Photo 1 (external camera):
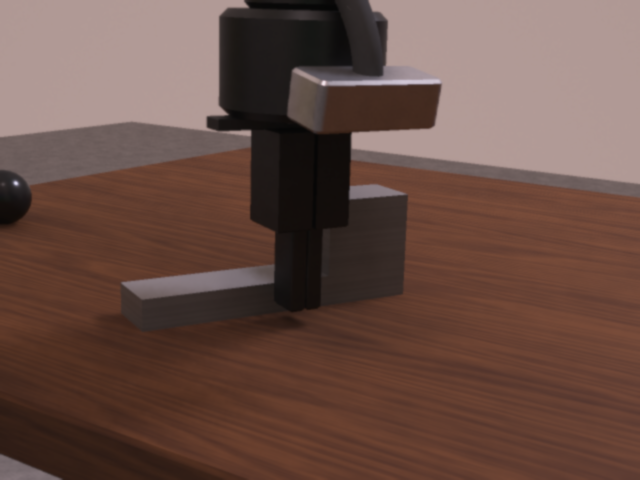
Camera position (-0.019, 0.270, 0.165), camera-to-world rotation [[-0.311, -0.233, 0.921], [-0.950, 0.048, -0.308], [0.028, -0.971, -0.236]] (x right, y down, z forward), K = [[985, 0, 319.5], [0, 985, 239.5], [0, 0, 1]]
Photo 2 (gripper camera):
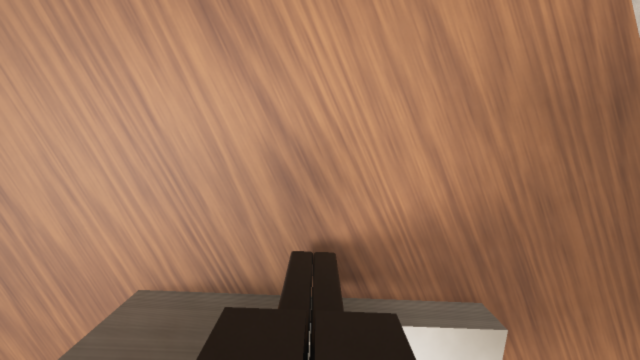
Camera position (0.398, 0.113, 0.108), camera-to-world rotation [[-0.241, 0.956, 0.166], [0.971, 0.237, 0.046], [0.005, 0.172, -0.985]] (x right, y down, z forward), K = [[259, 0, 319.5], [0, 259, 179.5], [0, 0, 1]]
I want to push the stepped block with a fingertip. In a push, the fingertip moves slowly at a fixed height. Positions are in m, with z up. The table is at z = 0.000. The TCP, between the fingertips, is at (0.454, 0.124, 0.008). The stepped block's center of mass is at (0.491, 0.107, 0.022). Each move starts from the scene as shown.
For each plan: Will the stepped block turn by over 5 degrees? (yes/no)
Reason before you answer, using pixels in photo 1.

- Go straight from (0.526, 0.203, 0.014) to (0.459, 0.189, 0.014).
Center of mass: (306, 261)
Path: (126, 268) to (170, 300)
Looking along the push, its line passes 0.087 m right of the center of mass.
Pushing on the right turns it counterclockwise.
Answer: yes

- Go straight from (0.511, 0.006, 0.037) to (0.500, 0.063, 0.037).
Center of mass: (306, 261)
Path: (455, 220) to (375, 228)
The line of the push goes through the center of mass.
That leaves almost no lever to turn it.
Answer: no

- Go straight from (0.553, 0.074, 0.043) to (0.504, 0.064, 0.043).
Center of mass: (306, 261)
Path: (328, 199) to (372, 215)
Looking along the push, its line passes 0.045 m left of the center of mass.
Pushing on the left turns it clockwise.
Answer: yes

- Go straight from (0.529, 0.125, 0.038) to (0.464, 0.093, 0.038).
Center of mass: (306, 261)
Path: (259, 219) to (347, 243)
Looking along the push, its line passes 0.001 m left of the center of mass.
That leaves almost no lever to turn it.
Answer: no

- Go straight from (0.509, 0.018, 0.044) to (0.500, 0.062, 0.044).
Center of mass: (306, 261)
Path: (439, 209) to (377, 215)
The line of the push goes through the center of mass.
That leaves almost no lever to turn it.
Answer: no

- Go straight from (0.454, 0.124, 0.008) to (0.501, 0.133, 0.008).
Center of mass: (306, 261)
Path: (296, 306) to (256, 282)
Looking along the push, its line passes 0.024 m left of the center of mass.
Pushing on the left turns it clockwise.
Answer: yes
